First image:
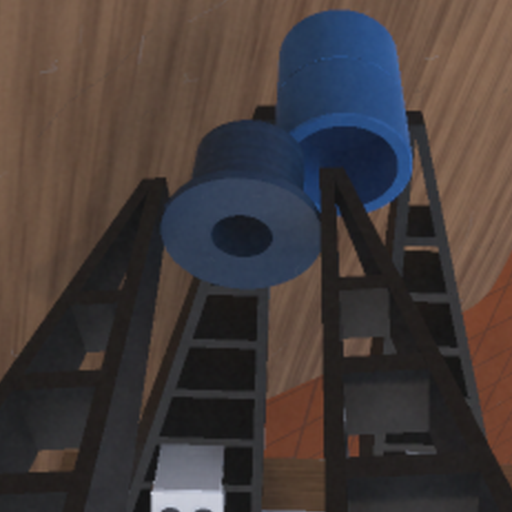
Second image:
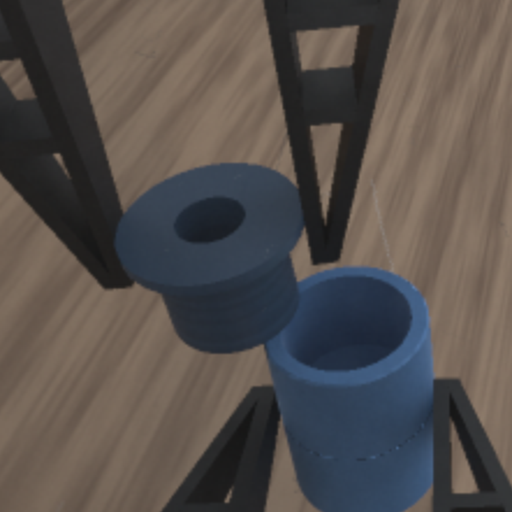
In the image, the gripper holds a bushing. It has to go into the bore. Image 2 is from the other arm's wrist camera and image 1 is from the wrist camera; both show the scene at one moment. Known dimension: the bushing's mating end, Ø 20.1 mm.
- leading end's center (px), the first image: (250, 161)
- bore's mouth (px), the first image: (342, 168)
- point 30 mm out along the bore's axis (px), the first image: (349, 299)
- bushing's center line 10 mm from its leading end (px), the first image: (245, 201)
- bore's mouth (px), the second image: (345, 320)
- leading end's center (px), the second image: (236, 305)
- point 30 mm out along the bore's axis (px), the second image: (320, 164)
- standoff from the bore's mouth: 2 mm
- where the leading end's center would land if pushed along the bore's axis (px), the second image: (238, 313)
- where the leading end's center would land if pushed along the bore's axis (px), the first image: (250, 154)
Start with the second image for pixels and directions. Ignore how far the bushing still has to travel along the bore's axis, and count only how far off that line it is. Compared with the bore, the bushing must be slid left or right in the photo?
Right
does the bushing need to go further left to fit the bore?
no
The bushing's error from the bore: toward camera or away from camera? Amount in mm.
Away from camera, 7 mm.
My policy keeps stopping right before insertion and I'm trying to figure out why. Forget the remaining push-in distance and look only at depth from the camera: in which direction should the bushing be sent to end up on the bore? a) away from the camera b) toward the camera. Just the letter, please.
b
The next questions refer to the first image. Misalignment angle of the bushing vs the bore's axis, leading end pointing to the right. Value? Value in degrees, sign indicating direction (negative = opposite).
1
